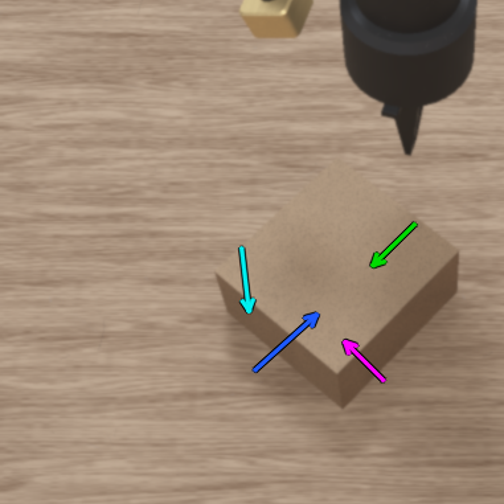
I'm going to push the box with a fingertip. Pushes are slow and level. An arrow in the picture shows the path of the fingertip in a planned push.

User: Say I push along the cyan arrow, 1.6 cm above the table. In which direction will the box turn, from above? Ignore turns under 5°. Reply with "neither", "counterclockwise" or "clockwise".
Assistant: counterclockwise
